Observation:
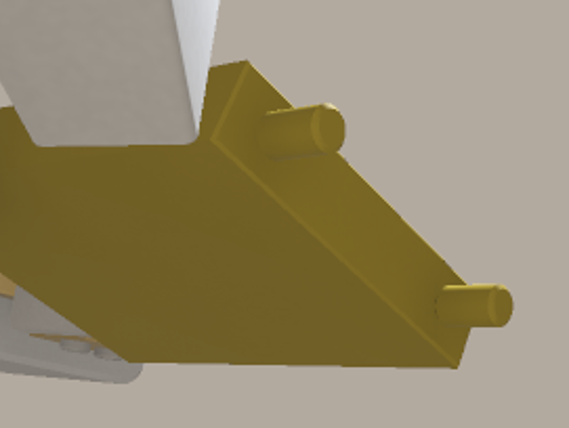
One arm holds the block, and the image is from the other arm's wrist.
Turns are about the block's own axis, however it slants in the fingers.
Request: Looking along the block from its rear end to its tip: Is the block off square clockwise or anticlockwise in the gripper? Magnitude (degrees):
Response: 19° anticlockwise

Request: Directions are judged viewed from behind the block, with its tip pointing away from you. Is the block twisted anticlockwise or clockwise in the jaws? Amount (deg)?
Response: 19° anticlockwise
